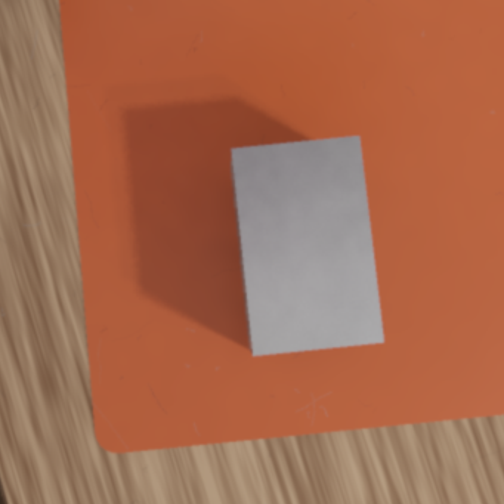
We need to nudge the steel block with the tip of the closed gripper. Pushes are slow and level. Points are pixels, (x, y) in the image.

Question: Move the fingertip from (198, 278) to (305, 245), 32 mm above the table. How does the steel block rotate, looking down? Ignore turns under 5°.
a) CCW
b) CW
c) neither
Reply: c
